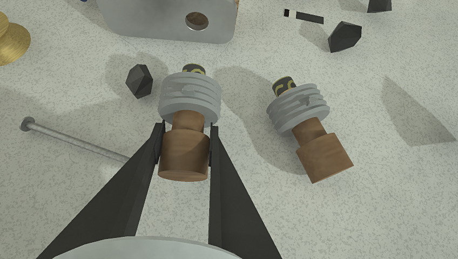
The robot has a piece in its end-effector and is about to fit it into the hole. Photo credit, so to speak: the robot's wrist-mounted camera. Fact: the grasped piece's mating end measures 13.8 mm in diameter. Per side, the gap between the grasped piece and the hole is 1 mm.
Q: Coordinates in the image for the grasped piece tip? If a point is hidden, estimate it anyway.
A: (194, 70)
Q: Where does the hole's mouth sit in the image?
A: (196, 21)
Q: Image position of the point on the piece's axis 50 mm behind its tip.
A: (185, 149)
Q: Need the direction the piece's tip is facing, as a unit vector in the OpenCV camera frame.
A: [0.03, -0.91, 0.41]
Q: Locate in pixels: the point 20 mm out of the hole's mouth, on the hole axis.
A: (194, 44)
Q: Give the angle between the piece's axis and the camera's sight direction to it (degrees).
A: 53°
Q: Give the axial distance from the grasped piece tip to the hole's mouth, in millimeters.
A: 42 mm
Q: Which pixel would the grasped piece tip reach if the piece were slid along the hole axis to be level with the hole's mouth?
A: (198, 18)
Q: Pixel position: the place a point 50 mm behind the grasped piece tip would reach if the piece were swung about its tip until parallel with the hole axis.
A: (186, 149)
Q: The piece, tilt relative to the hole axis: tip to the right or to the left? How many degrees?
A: Right, 1°
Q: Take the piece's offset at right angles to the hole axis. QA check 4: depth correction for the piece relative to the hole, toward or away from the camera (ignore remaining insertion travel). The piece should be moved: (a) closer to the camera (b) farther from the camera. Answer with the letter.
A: b
